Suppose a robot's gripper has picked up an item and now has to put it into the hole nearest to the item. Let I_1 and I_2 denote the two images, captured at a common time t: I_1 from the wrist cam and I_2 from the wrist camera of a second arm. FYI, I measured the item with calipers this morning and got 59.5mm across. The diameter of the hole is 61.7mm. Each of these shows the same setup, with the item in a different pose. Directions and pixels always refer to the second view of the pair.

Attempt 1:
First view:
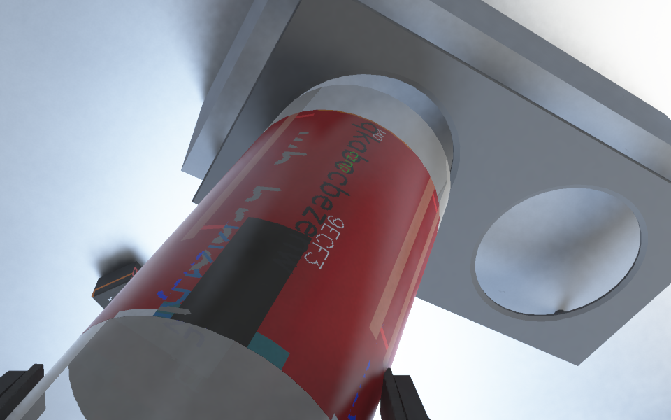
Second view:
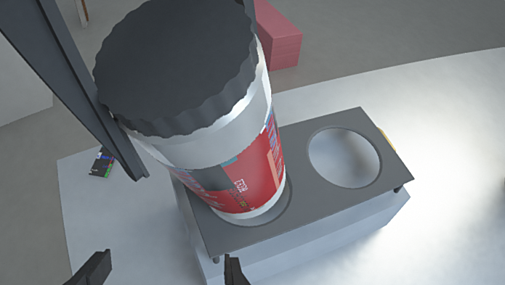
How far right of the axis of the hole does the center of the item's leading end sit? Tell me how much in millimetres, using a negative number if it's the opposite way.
-4.0

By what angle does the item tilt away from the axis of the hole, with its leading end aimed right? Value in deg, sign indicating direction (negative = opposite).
11

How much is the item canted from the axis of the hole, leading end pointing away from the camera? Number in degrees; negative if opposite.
17

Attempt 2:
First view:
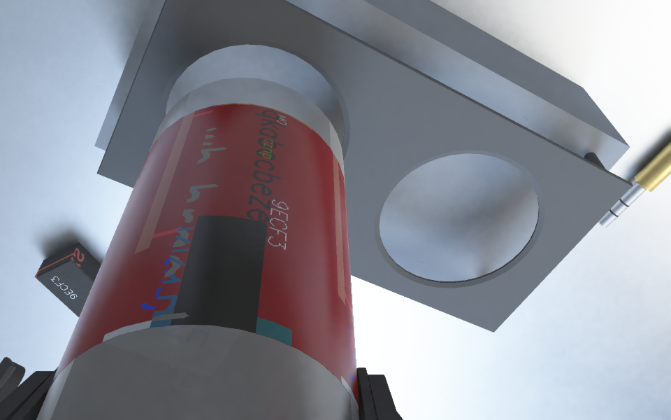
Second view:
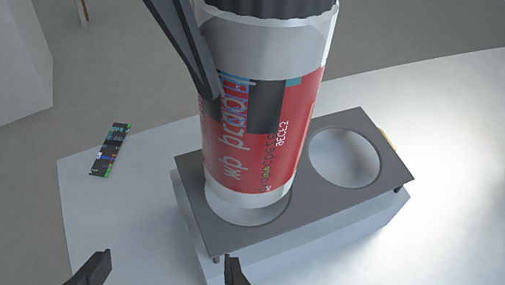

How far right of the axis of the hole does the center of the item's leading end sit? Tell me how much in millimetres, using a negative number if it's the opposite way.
0.0

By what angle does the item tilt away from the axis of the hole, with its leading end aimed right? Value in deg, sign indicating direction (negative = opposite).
0

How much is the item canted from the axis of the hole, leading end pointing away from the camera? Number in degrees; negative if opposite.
0

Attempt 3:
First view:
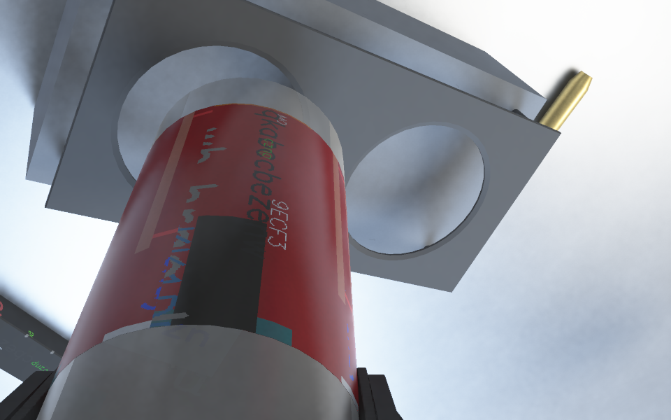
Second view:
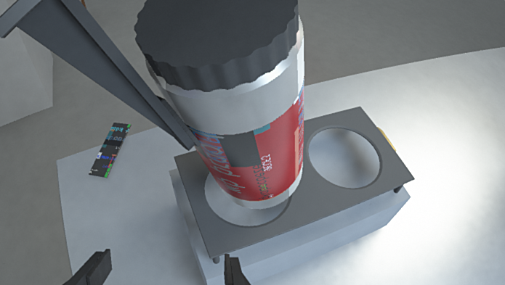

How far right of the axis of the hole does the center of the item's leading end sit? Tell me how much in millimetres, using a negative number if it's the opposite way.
6.5

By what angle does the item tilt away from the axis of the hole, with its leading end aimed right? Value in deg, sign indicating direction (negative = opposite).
10

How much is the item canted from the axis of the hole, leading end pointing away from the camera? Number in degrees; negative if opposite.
13
